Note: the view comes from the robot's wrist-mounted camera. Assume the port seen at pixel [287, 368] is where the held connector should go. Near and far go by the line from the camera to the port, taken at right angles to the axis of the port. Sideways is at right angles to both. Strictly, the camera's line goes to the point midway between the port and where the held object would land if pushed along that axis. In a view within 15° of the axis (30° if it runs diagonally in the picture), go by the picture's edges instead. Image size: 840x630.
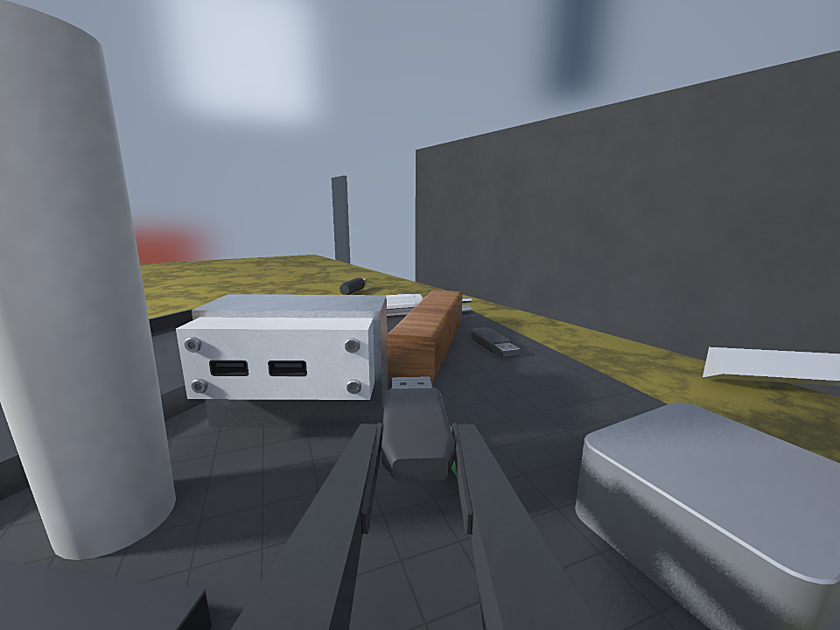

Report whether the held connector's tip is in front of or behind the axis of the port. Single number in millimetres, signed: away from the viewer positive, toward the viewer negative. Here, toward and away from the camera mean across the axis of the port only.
-20

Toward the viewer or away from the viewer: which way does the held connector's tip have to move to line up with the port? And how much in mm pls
away, 20 mm

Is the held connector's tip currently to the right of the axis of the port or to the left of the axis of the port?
right

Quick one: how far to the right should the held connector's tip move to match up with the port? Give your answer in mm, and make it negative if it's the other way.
-39

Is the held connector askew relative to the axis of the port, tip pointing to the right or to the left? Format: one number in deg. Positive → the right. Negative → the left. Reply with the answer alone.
-2

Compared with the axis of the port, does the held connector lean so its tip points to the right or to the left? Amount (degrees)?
left, 2°

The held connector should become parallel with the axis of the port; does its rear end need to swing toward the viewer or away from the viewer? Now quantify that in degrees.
away, 5°

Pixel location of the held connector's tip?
[411, 383]

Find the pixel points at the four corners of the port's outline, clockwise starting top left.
[269, 362], [304, 362], [305, 374], [270, 374]

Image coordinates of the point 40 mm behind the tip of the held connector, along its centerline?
[418, 453]

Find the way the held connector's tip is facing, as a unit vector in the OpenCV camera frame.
[-0.06, -0.20, 0.98]

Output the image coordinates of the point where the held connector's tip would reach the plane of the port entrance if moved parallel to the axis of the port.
[411, 365]
